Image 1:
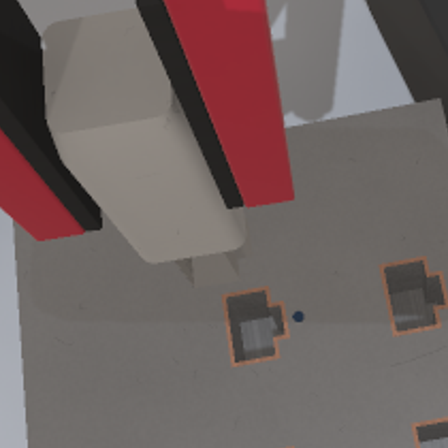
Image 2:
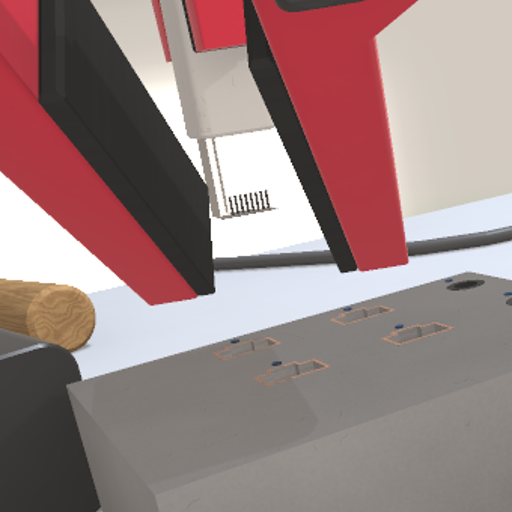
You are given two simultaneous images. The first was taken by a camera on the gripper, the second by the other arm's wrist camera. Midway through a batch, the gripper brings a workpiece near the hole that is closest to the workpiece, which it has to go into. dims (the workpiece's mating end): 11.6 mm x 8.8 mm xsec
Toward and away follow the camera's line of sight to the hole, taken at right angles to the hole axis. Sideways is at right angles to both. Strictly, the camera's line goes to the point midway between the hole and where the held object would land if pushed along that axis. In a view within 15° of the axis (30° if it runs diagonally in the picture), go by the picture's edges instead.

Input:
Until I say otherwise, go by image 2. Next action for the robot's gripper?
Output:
Move the workpiece 1.8 mm right. Then push it straight in.
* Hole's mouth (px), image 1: (250, 326)
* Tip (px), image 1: (213, 247)
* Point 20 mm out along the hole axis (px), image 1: (230, 288)
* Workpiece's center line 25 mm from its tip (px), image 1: (170, 176)
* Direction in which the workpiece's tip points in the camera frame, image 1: [0.07, 0.31, 0.95]
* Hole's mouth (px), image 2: (291, 372)
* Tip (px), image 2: (246, 213)
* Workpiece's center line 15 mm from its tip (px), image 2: (231, 133)
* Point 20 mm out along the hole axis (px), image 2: (270, 275)
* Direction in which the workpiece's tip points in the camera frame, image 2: [0.13, 0.95, 0.28]
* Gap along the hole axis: 32.8 mm
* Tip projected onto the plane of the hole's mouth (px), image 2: (282, 374)
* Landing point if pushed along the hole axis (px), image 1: (249, 315)
